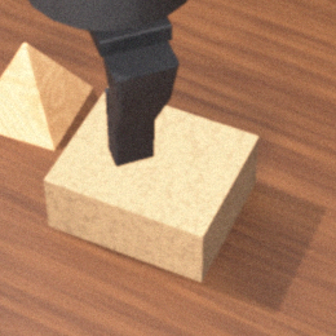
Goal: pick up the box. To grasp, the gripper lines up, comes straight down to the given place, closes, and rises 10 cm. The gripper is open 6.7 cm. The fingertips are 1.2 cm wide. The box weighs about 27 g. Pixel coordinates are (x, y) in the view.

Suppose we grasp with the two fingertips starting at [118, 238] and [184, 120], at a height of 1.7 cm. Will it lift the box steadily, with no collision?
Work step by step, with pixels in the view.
Way in: clear.
The fingers overlap it by 1.1 cm from their tips.
Width at the pads: 5.5 cm
Once gripped, the pads press on it head-on.
Weight: about 27 g
Center of mass: [153, 181], 0.0 cm horizontally from the middle of where it's gripped
The pads can hold that.
Answer: Yes
